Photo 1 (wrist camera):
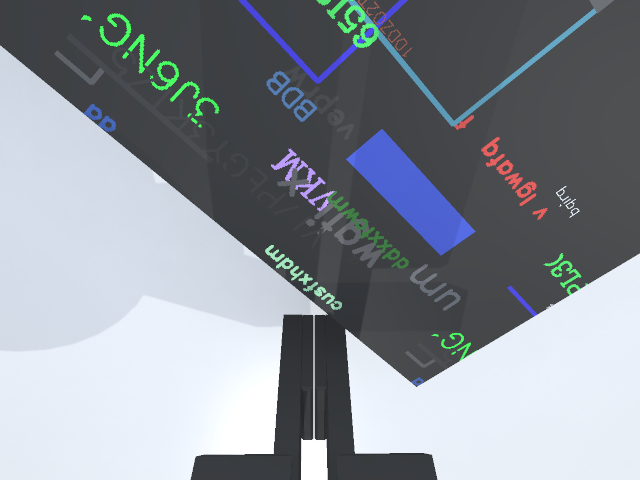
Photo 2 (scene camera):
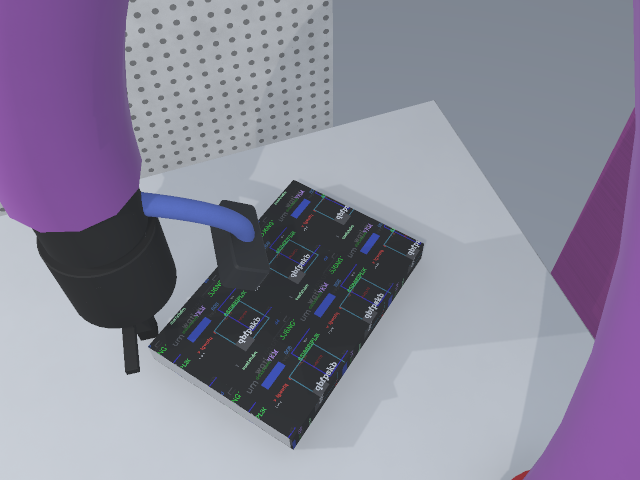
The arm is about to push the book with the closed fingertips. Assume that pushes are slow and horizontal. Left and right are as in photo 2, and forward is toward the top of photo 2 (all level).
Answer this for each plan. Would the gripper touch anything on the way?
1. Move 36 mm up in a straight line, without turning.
No.
